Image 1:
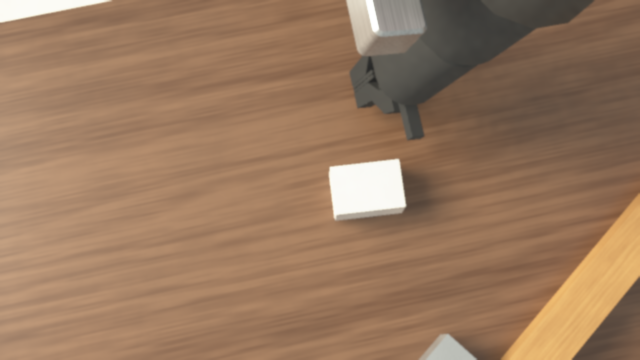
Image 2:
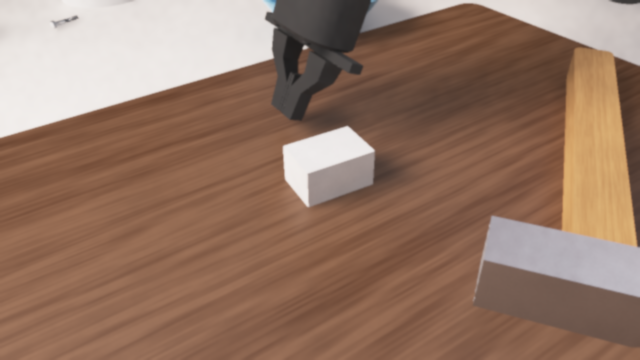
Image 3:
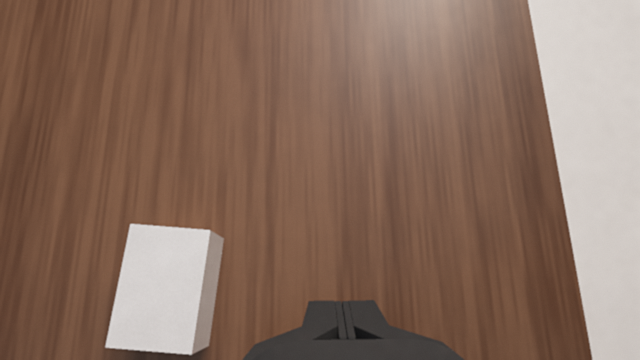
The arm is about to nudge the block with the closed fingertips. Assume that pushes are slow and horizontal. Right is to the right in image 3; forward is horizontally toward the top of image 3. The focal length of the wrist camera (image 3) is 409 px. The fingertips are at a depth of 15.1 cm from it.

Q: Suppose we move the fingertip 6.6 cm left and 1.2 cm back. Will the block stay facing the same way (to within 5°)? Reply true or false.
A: false

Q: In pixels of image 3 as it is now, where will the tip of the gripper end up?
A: [159, 348]
